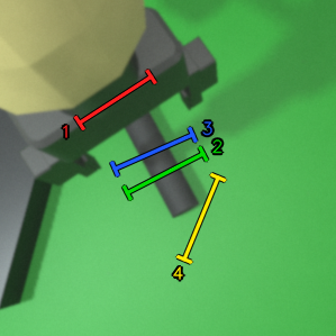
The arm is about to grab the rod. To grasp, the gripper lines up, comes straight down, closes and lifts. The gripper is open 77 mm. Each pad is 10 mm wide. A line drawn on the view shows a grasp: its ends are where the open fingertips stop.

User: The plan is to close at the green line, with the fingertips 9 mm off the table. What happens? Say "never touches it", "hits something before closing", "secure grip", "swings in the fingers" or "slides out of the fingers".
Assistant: secure grip
